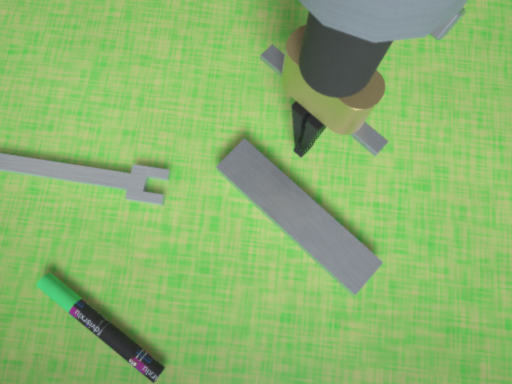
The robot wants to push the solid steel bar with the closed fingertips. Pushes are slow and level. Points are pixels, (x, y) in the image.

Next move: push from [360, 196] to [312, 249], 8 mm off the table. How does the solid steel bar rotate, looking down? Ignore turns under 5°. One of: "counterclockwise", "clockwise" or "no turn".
clockwise
